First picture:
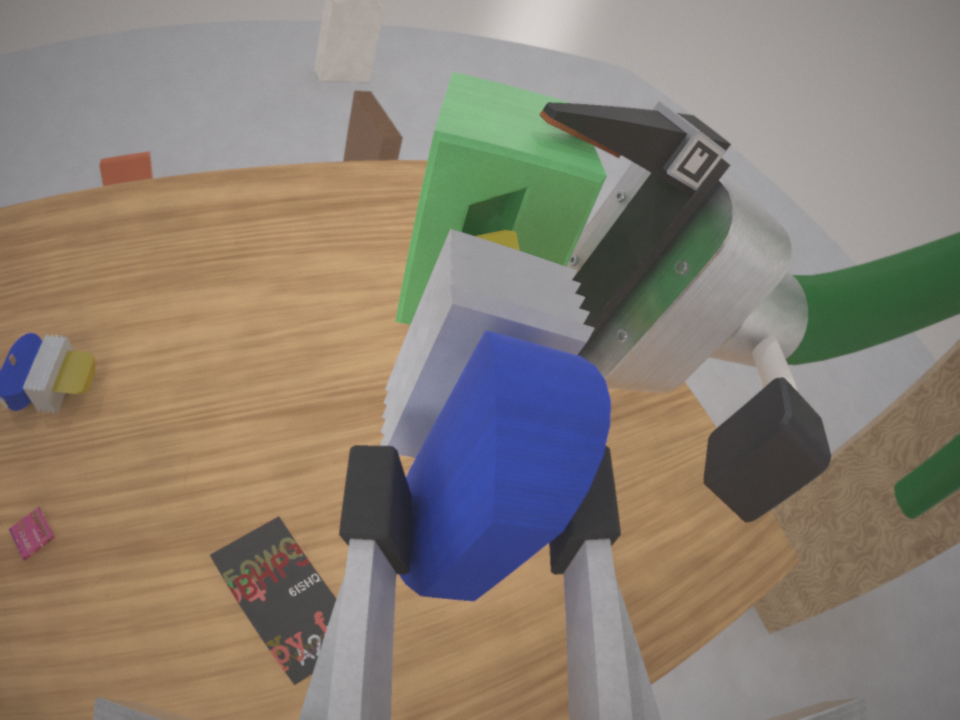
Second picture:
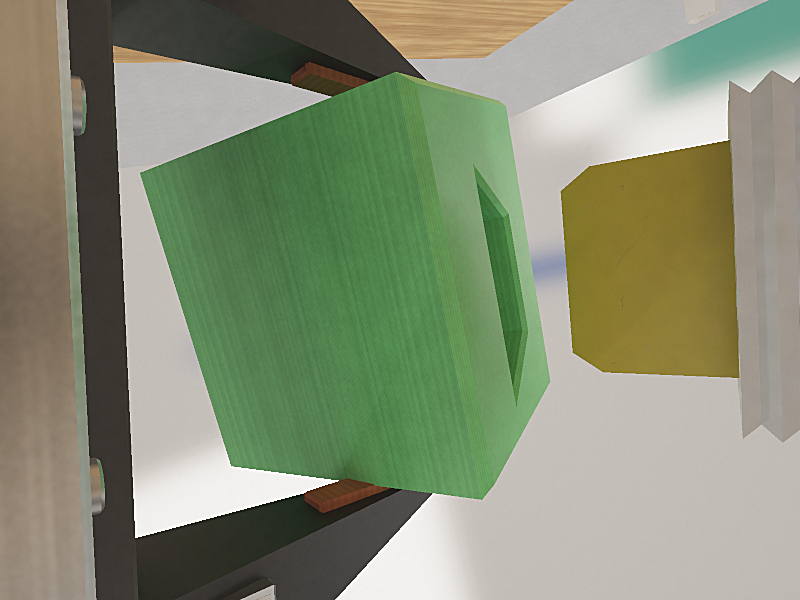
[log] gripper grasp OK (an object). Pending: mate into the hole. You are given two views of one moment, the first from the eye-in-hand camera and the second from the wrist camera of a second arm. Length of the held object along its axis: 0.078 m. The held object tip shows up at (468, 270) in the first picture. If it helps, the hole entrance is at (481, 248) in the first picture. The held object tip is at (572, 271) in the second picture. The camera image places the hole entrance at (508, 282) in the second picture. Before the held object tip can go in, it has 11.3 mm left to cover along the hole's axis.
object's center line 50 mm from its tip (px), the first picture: (475, 429)
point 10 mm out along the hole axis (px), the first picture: (480, 269)
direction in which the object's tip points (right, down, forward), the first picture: [-0.04, -0.71, 0.70]
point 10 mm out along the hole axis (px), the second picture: (561, 276)
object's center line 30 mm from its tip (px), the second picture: (778, 256)
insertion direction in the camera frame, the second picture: [-0.85, 0.08, 0.51]
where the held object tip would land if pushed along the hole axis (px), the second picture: (512, 278)
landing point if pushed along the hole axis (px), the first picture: (470, 245)
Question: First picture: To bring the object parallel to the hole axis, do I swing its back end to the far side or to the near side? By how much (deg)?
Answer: far side, 1°
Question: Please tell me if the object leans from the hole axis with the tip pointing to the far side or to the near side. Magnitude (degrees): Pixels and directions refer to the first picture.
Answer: far side, 1°
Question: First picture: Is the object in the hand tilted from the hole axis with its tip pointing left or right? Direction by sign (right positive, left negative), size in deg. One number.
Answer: -4
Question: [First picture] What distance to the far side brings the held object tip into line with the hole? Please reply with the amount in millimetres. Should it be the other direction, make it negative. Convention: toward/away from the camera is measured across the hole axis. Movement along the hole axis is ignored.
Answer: +1
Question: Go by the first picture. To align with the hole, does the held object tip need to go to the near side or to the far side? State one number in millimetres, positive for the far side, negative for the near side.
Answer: +1
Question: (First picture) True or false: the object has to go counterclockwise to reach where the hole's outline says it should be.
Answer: True.
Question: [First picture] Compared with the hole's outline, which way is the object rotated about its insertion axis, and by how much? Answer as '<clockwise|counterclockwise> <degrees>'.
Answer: clockwise 8
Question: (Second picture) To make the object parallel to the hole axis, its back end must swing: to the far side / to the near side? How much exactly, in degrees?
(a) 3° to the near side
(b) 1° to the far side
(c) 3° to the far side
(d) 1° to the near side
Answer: c
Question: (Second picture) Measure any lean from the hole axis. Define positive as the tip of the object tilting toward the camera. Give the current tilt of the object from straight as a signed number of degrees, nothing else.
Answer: -3
